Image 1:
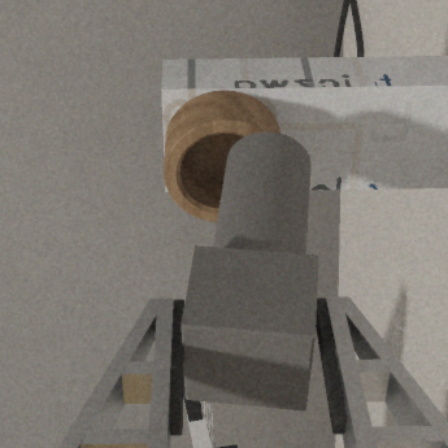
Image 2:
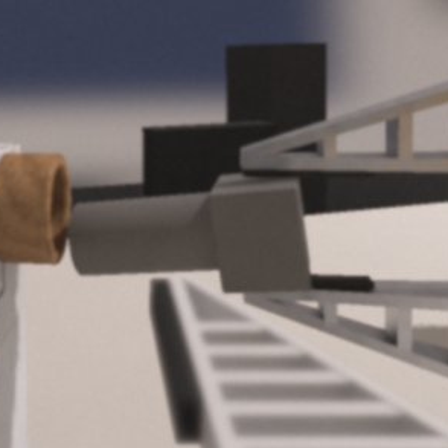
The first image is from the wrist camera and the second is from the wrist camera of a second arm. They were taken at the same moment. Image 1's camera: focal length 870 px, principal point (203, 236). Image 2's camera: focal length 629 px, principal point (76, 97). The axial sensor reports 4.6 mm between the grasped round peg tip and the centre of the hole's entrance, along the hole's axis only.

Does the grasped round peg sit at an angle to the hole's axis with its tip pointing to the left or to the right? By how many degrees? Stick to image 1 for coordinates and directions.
9° right
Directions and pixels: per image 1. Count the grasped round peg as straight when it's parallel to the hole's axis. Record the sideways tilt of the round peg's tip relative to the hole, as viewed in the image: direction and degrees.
Right, 9°
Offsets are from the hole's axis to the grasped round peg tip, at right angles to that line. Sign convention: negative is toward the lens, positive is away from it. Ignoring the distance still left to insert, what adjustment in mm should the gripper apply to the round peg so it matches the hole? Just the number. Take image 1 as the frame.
4.6
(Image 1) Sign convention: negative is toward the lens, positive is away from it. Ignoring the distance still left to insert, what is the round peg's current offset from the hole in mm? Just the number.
-4.6
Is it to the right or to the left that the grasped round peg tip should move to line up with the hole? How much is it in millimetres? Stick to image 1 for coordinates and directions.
10.6 mm left
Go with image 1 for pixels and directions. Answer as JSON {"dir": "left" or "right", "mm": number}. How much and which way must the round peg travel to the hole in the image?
{"dir": "left", "mm": 10.6}
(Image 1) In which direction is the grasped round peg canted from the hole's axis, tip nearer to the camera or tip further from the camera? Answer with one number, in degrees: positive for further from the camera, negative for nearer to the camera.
-8
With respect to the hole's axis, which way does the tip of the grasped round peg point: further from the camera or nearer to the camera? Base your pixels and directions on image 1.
Nearer
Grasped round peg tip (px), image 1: (268, 164)
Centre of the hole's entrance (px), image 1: (225, 174)
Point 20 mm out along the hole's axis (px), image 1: (227, 223)
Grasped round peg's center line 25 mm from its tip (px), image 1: (260, 241)
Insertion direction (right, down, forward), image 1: [-0.01, -0.60, 0.80]
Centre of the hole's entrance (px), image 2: (60, 208)
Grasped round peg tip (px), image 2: (81, 239)
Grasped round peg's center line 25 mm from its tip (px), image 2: (169, 233)
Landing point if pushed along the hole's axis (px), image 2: (65, 238)
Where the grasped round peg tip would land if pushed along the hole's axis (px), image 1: (267, 154)
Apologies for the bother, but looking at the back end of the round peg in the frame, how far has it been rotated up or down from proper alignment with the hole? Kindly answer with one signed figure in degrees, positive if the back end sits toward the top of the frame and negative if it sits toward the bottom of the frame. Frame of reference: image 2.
+5°
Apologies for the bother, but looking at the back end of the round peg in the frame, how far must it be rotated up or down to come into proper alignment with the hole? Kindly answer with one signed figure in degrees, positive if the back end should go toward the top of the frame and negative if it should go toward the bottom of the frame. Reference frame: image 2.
-5°
